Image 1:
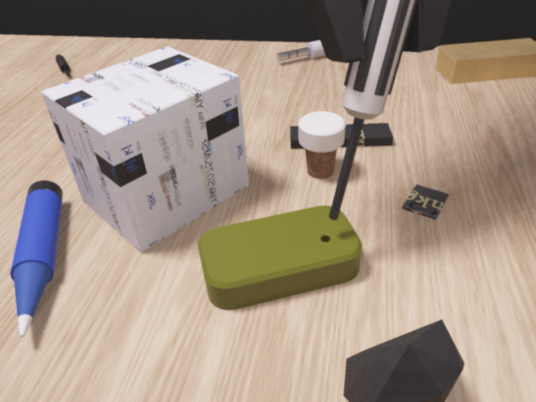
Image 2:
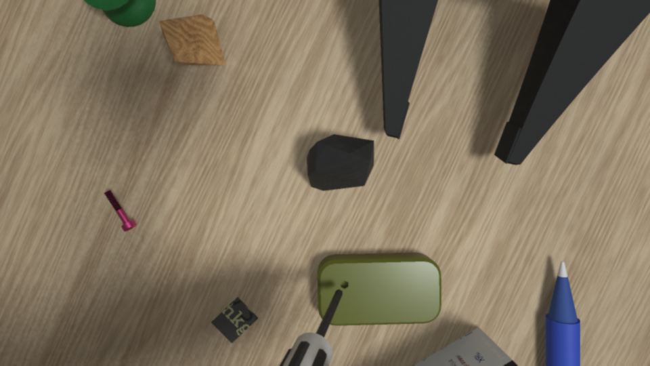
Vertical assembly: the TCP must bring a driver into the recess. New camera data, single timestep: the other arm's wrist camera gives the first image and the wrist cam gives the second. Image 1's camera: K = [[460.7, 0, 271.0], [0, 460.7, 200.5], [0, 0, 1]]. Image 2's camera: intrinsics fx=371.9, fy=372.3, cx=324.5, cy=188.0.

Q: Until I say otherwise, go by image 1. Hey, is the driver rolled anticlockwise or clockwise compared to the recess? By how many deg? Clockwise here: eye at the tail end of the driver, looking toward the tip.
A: Unclear from this view: probably between 10.0 deg clockwise and 23.0 deg anticlockwise. A closer look or another angle would help.
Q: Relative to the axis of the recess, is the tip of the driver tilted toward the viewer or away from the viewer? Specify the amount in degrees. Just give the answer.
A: Toward, 15.9 deg
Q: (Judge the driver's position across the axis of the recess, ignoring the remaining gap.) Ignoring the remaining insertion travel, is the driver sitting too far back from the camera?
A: Yes.
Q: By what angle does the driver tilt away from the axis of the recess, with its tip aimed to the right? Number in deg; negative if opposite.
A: -10.4
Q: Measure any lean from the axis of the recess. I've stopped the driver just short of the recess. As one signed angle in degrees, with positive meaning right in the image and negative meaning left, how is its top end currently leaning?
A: 10.4°
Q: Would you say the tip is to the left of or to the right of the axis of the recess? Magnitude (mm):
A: Right, 2.8 mm
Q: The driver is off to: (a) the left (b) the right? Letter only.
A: b
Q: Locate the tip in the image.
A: (333, 218)
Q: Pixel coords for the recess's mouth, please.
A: (325, 238)
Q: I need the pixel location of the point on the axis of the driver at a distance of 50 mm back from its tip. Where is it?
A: (363, 102)
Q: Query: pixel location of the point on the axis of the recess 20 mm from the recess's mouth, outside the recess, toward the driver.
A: (327, 203)
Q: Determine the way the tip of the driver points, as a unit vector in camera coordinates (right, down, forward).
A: [-0.18, 0.89, 0.42]
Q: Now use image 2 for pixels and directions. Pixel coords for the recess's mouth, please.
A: (344, 284)
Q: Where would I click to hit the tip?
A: (339, 292)
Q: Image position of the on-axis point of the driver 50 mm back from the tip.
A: (311, 353)
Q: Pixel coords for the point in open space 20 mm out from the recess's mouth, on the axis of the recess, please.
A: (347, 296)
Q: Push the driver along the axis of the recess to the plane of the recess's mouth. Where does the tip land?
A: (338, 286)
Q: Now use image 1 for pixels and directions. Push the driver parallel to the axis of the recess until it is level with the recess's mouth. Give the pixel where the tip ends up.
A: (332, 235)
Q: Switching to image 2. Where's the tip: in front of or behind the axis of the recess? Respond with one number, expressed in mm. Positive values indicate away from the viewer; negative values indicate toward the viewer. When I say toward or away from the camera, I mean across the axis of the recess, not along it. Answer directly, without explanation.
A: 0.3
